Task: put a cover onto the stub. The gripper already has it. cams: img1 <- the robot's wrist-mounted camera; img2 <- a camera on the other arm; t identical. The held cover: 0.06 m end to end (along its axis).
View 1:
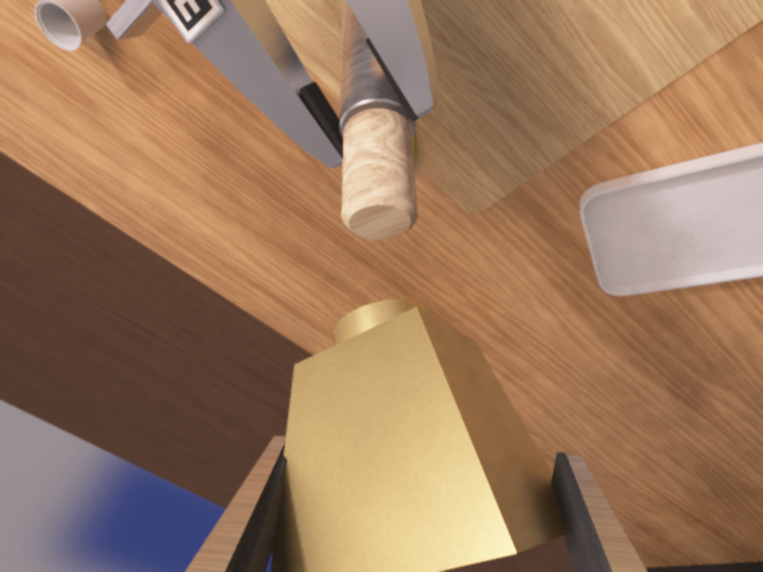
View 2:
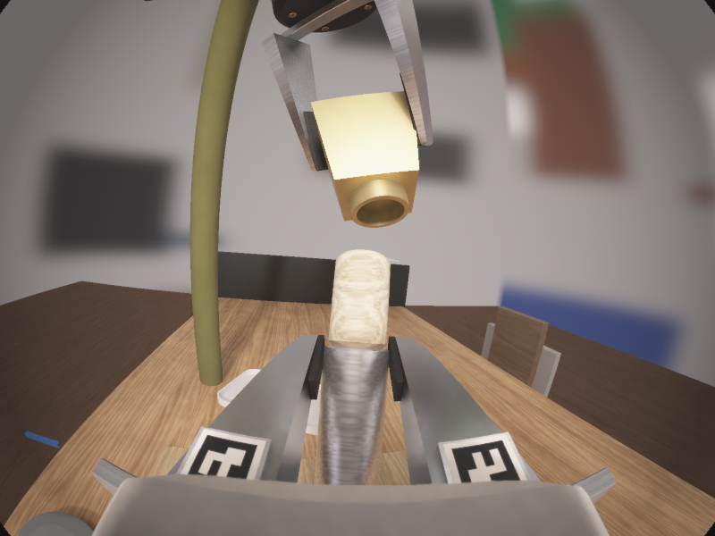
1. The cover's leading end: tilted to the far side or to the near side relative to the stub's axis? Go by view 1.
Far side
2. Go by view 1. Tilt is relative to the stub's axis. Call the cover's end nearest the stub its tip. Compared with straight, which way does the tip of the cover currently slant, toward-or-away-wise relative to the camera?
Away from the camera
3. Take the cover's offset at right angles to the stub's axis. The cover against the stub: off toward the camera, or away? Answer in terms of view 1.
away
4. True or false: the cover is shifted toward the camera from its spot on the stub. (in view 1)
False
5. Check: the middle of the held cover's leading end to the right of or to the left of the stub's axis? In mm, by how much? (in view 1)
0 mm
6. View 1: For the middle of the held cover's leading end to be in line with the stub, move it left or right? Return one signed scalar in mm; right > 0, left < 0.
0
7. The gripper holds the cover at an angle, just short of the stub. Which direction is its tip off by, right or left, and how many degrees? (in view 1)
Left, 11 degrees
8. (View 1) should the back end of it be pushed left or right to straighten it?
left
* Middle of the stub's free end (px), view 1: [379, 223]
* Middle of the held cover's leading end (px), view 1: [383, 322]
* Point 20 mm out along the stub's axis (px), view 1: [381, 285]
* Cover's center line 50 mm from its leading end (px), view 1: [428, 514]
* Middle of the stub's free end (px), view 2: [363, 257]
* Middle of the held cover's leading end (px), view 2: [380, 213]
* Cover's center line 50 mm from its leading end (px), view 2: [366, 141]
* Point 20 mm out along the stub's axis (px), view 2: [366, 213]
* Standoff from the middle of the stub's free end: 26 mm
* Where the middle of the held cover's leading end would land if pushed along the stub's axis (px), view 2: [378, 265]
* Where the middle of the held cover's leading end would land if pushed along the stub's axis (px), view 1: [381, 244]
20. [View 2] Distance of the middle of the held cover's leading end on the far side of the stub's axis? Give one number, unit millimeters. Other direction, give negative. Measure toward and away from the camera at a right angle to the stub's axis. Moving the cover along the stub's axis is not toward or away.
10
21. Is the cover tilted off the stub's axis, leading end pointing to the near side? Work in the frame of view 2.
Yes
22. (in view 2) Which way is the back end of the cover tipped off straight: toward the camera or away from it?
The back end is tipped away from the camera.
